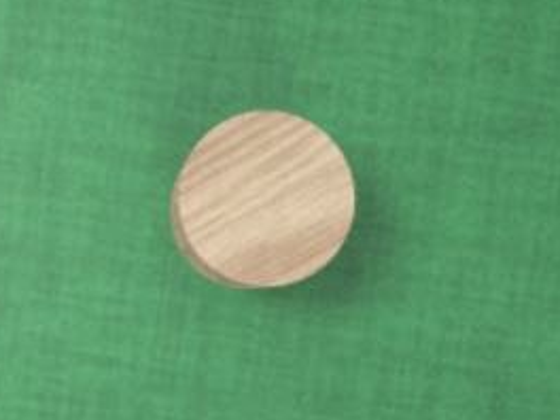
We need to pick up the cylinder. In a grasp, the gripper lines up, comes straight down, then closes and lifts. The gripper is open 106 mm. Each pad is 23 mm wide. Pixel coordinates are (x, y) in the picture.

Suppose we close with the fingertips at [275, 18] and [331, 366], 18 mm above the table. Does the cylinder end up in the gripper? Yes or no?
Yes
